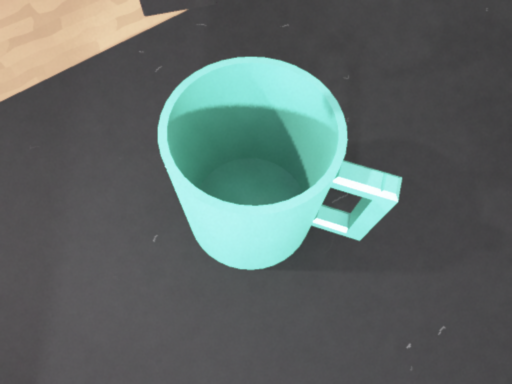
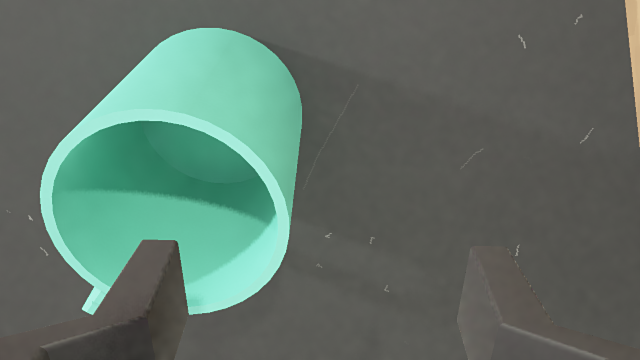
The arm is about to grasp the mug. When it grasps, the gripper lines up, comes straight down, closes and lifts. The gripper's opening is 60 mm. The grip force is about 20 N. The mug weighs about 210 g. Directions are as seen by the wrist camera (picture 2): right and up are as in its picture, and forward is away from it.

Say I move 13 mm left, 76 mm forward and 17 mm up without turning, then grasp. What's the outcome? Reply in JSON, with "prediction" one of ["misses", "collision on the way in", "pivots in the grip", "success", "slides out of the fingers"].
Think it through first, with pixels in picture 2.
Open fingertips: (201, 191) and (369, 194)
Their height above the table: 63 mm
Way in: clear.
The fingers overlap it by 26 mm from their tips.
Width at the pads: 5 mm
Once gripped, the pads press on it about 5° from head-on.
Weight: about 210 g
Center of mass: (192, 161), 40 mm horizontally from the middle of where it's gripped
The pads can hold that.
Answer: {"prediction": "success"}

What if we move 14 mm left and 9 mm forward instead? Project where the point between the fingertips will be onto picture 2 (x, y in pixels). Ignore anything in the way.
(263, 275)
